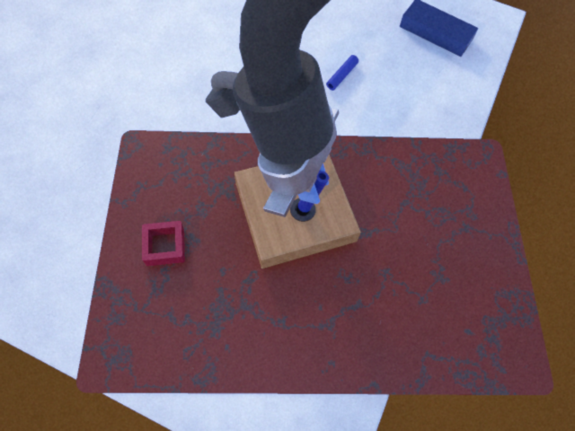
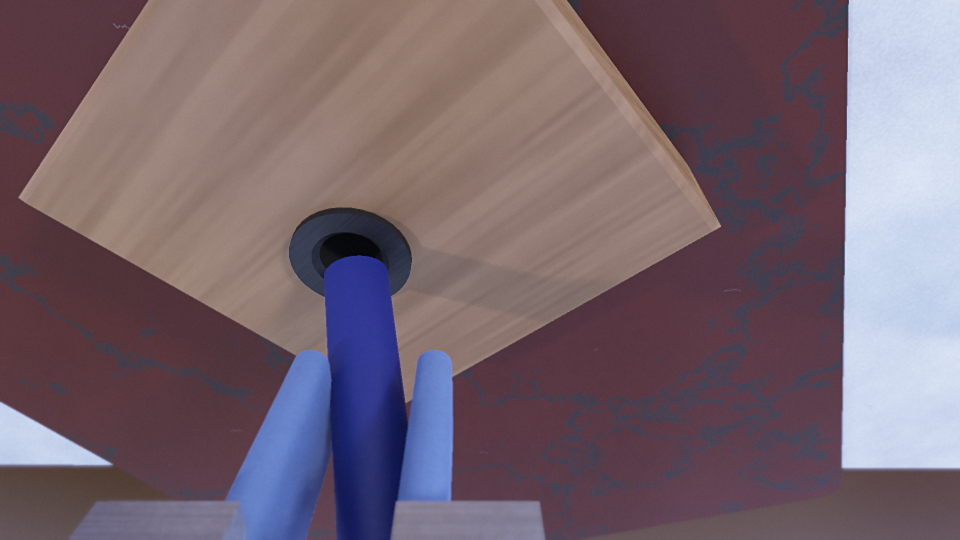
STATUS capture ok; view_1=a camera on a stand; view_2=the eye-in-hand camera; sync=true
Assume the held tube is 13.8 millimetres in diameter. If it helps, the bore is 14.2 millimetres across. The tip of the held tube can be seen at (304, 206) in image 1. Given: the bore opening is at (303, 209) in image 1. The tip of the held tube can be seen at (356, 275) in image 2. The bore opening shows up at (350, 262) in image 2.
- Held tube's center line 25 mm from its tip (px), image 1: (312, 193)
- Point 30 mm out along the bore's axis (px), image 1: (304, 195)
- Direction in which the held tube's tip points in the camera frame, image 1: [-0.29, 0.49, 0.82]
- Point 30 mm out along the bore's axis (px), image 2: (325, 371)
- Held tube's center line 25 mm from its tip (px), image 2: (365, 378)
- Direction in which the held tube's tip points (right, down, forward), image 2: [-0.19, -0.79, 0.58]
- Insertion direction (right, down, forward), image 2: [0.00, -0.68, 0.73]
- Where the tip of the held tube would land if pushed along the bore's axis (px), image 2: (358, 264)
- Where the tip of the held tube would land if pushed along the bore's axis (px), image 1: (304, 207)
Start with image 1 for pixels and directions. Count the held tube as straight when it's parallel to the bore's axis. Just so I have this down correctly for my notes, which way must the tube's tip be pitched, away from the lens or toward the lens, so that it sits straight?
Away
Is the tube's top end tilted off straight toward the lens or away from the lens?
Away from the lens, 7 degrees.
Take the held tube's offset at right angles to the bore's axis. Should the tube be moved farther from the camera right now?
No
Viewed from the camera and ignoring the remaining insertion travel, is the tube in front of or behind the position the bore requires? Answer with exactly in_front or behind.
behind
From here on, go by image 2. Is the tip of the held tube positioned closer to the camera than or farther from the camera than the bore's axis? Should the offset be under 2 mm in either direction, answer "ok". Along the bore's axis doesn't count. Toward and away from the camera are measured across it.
ok
